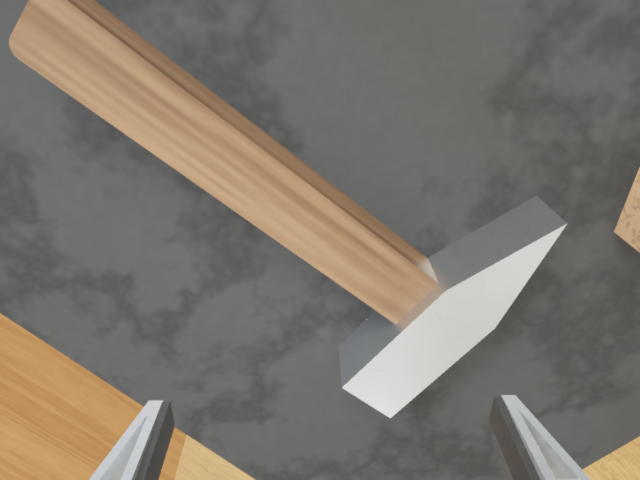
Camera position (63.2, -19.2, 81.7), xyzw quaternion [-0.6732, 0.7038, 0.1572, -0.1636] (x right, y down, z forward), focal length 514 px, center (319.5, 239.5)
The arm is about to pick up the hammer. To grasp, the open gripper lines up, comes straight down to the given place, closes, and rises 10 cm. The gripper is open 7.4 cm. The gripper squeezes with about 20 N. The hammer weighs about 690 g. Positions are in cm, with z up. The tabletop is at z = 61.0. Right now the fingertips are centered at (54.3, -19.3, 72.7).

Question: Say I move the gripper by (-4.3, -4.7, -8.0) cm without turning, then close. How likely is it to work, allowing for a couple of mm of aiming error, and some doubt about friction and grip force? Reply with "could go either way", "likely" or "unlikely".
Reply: unlikely
